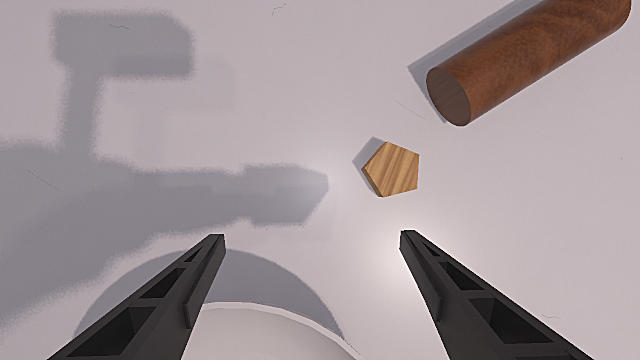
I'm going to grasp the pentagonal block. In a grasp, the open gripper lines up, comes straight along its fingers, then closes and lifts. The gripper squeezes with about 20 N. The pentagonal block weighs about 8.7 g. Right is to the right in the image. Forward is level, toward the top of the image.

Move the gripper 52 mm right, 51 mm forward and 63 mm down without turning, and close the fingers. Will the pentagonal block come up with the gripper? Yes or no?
No

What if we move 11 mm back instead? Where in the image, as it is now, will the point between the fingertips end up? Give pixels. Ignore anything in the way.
(313, 268)

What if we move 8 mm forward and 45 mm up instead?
(313, 241)

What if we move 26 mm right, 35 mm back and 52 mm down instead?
(357, 287)

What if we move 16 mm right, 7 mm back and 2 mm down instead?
(351, 257)
